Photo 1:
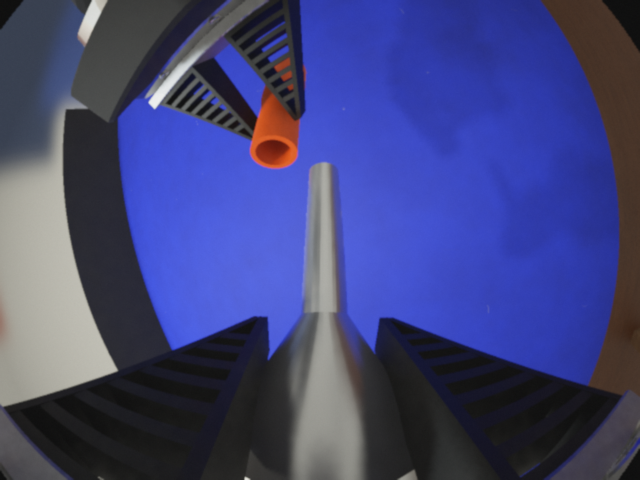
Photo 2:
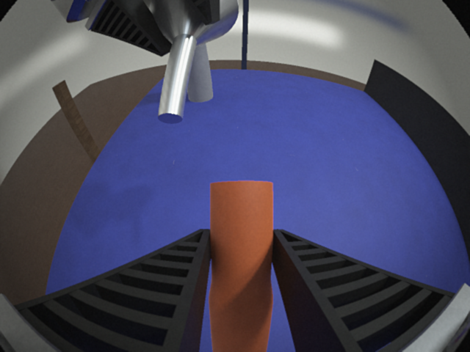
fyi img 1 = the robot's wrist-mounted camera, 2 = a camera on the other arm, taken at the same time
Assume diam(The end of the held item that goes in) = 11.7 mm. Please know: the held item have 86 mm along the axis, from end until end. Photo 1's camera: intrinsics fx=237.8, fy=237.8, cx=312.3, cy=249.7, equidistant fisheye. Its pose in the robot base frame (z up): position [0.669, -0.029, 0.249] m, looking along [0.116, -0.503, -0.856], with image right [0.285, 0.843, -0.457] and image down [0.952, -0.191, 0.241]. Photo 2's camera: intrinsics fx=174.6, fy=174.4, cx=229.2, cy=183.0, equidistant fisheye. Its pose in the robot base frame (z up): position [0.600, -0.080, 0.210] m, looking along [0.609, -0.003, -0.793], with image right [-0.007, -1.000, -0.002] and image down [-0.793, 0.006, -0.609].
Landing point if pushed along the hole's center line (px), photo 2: (165, 183)
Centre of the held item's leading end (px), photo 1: (323, 172)

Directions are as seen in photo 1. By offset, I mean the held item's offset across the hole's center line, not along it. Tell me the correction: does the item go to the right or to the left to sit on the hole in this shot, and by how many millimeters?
To the left, 19.0 millimeters

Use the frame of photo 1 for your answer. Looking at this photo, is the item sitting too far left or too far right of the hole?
It's sitting too far right.
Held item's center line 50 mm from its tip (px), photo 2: (186, 35)
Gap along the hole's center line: 24.0 mm
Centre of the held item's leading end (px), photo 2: (170, 118)
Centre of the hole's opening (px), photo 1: (273, 153)

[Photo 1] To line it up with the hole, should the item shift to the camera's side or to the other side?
the other side

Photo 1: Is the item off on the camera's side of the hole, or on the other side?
the camera's side
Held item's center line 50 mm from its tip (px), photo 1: (324, 338)
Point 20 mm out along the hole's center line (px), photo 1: (268, 189)
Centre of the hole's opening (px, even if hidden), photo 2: (241, 183)
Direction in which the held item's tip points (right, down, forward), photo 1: [0.01, -0.94, 0.35]
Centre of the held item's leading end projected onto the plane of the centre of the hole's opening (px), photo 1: (322, 125)
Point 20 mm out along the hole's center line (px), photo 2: (240, 127)
